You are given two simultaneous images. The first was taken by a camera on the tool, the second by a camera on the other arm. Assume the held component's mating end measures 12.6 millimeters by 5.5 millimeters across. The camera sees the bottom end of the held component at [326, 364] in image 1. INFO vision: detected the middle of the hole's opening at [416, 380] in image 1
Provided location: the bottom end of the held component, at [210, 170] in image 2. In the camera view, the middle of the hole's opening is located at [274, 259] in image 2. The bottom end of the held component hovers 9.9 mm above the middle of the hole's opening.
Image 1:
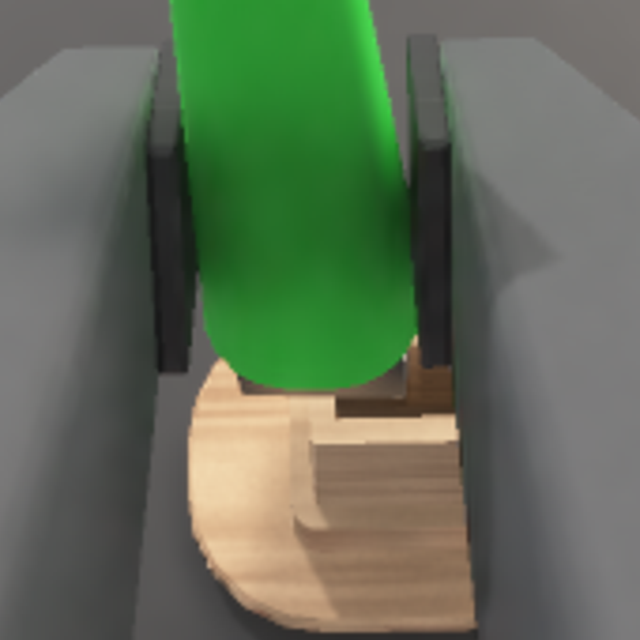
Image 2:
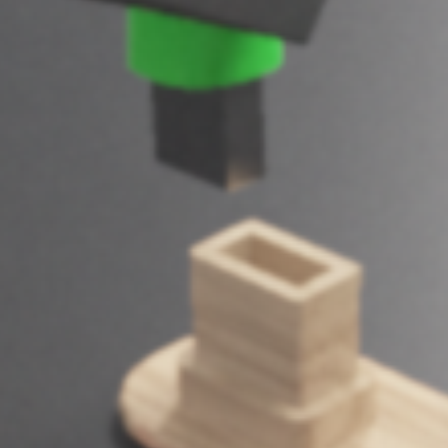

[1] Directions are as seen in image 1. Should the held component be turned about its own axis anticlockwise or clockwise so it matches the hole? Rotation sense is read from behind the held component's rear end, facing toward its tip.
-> Anticlockwise
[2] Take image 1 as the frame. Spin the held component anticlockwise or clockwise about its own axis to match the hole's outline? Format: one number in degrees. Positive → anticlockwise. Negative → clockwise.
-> 4
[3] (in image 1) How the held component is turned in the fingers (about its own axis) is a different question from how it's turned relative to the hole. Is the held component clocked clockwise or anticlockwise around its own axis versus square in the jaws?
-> Clockwise
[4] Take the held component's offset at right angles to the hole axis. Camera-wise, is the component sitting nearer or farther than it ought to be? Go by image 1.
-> nearer
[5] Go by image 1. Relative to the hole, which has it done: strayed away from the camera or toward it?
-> toward
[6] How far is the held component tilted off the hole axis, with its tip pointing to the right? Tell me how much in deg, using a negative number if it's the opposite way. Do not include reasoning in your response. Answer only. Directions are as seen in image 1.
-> 3
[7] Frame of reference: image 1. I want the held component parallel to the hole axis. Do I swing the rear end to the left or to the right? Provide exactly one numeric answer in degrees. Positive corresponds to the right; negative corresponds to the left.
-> 3
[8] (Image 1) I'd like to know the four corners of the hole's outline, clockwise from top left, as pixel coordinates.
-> [334, 346], [495, 342], [500, 415], [335, 418]
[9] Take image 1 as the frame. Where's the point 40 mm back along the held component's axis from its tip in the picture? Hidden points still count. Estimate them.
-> [281, 87]
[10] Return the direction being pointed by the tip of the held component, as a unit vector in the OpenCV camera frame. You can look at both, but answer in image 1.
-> [0.07, 0.61, 0.79]
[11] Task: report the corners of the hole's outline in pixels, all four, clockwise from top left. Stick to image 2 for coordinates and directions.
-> [213, 250], [251, 231], [336, 268], [298, 288]
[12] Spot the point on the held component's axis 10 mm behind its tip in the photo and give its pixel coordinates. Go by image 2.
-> [206, 86]
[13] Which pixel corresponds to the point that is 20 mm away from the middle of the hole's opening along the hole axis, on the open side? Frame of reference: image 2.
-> [272, 98]
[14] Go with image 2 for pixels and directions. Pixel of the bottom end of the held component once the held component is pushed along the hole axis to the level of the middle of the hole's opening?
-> [212, 247]
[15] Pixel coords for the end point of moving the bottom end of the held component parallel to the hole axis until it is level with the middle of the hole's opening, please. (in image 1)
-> [328, 414]
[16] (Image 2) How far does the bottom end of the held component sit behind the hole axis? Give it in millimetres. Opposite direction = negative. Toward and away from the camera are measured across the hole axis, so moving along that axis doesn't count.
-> 3.2
